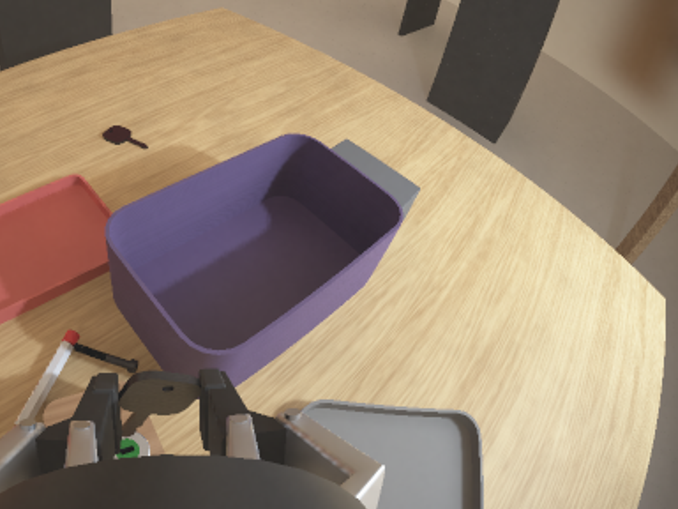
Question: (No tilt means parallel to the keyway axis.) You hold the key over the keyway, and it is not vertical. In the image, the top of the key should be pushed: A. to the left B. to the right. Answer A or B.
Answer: A
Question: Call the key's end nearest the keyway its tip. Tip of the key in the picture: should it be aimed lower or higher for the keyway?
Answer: higher
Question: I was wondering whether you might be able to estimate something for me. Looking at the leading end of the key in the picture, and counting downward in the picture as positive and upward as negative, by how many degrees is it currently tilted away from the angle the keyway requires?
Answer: +9°
